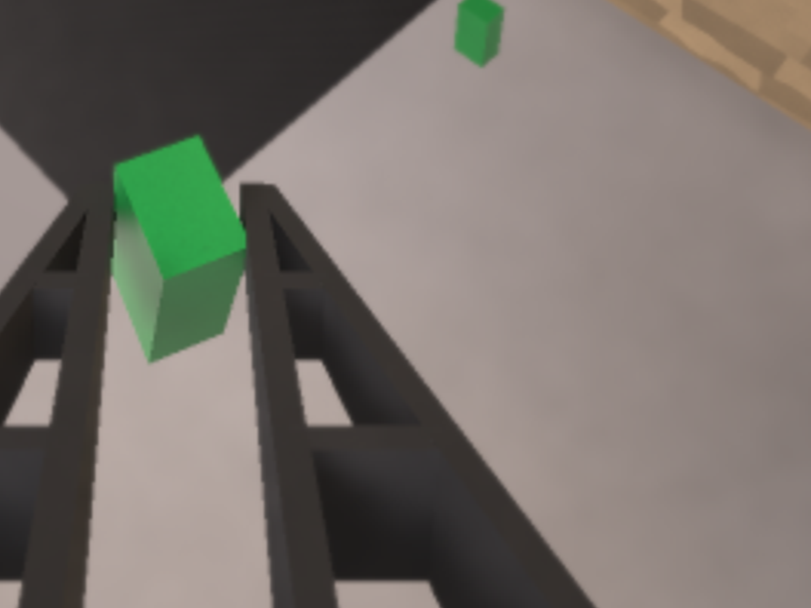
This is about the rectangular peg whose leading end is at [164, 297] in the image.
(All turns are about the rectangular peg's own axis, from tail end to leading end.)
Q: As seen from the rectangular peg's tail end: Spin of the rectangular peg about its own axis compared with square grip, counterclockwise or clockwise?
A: counterclockwise
